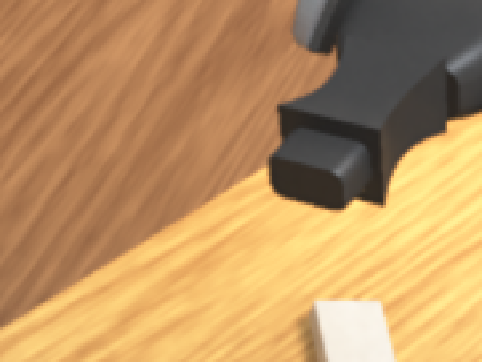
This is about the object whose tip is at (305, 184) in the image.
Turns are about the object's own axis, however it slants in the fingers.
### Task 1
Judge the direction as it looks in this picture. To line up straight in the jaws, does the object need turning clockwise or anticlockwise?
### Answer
Clockwise
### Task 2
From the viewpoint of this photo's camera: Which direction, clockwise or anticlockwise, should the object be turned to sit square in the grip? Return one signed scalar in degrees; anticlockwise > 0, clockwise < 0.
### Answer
-15
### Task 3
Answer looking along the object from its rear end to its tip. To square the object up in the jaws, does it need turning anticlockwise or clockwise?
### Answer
Anticlockwise
